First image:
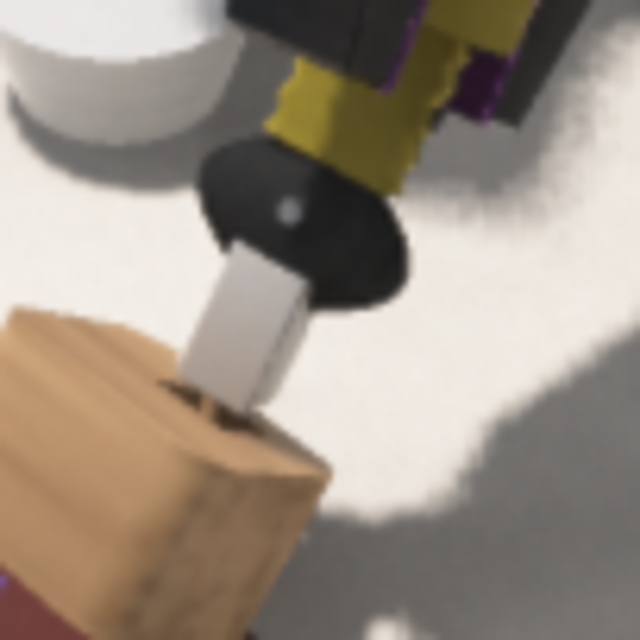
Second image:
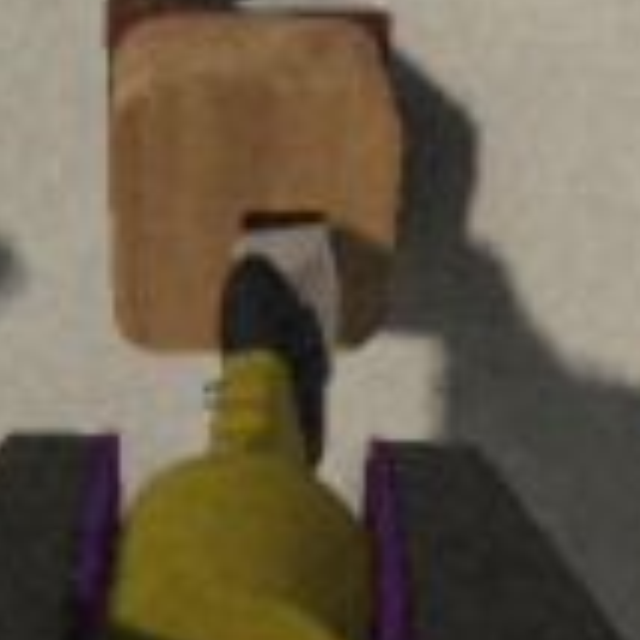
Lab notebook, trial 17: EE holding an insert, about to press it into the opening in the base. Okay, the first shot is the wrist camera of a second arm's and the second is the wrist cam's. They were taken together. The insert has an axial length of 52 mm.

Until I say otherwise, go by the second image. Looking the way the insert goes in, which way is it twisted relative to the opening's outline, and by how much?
Counterclockwise, 14°

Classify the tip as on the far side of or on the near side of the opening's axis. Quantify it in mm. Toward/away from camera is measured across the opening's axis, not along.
near side, 0.1 mm

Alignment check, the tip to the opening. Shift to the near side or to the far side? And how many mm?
far side, 0.1 mm

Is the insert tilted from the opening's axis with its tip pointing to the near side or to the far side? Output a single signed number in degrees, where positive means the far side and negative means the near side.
1

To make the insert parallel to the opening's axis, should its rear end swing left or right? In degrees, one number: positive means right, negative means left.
8
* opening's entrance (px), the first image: [213, 408]
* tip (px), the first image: [224, 387]
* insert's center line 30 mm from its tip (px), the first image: [361, 100]
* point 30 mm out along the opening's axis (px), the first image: [370, 127]
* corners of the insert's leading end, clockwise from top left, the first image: [173, 373], [205, 360], [273, 401], [243, 416]
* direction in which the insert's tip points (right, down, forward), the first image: [-0.42, 0.88, 0.22]
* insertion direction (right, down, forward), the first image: [-0.49, 0.87, 0.10]
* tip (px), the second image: [290, 265]
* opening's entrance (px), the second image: [288, 253]
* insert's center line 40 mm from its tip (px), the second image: [247, 566]
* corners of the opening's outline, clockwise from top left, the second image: [243, 213], [337, 213], [332, 292], [241, 291]
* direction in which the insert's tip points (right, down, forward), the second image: [0.10, -0.72, 0.69]
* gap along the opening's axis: 2.2 mm
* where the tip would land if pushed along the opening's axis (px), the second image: [288, 252]
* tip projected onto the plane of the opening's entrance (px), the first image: [212, 407]
